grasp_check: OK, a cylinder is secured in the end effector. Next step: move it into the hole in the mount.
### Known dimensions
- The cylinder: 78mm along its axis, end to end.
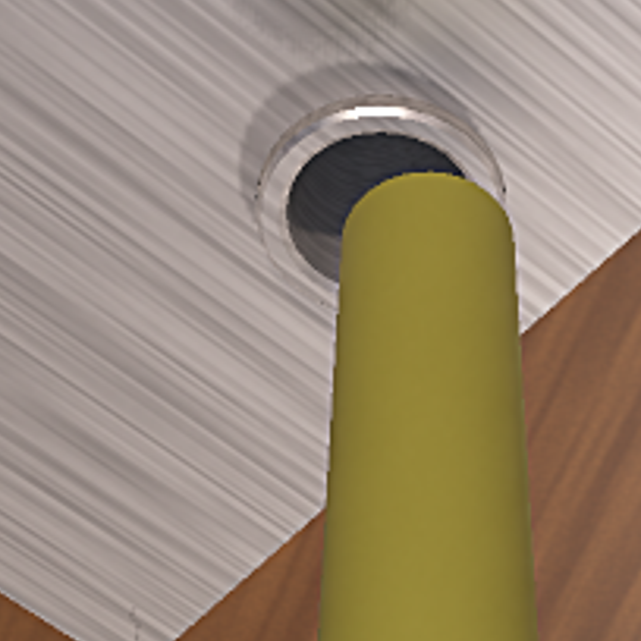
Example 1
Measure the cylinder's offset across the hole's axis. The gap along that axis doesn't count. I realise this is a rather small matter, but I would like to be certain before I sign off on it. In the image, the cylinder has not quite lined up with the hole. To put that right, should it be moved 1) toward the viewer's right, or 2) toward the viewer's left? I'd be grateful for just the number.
2

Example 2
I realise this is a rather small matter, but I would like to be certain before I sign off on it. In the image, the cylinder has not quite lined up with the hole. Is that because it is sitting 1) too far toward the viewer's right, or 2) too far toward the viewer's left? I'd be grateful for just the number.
1

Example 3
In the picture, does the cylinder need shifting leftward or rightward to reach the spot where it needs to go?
It needs shifting leftward.

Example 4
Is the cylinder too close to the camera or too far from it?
Too close

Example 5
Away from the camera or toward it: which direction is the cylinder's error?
Toward the camera.
